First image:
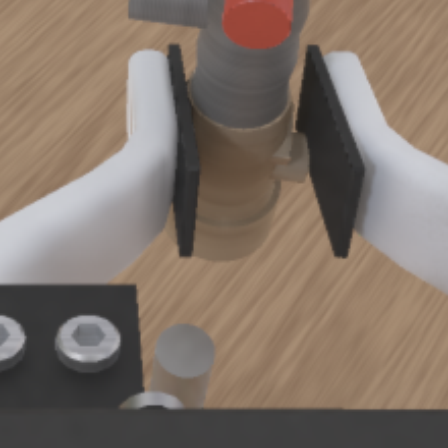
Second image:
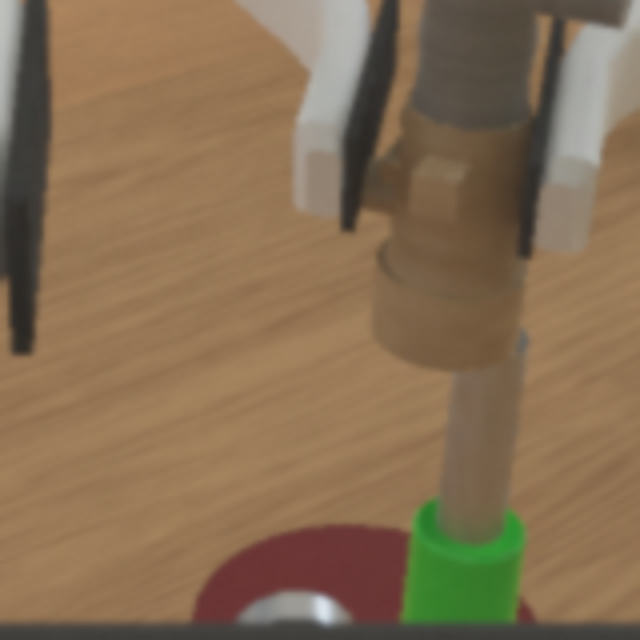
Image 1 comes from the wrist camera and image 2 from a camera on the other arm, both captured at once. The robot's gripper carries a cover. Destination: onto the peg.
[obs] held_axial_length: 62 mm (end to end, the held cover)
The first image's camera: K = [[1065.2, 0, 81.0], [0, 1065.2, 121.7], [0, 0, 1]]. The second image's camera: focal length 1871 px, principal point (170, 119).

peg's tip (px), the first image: (185, 350)
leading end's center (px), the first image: (215, 215)
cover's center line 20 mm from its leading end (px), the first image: (232, 128)
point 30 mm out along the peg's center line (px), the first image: (207, 232)
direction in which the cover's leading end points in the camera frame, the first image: [-0.01, 0.64, 0.77]
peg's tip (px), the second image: (493, 336)
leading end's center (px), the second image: (443, 333)
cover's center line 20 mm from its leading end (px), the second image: (462, 168)
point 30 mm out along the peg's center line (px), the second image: (521, 105)
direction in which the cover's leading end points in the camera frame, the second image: [-0.04, 0.90, 0.43]
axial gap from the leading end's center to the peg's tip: 9 mm
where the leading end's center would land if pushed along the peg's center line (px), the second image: (435, 405)
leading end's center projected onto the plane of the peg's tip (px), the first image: (209, 250)
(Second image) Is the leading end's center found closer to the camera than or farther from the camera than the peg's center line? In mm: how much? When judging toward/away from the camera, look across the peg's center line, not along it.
16 mm closer
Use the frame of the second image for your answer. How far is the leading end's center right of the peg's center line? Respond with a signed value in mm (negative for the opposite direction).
-6
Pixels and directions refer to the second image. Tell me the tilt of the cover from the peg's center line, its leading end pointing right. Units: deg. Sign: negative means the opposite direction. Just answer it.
0
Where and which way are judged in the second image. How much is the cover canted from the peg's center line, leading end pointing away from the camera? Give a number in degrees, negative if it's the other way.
0
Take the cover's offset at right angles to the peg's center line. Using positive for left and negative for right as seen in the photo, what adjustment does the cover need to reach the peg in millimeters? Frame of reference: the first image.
+1 mm
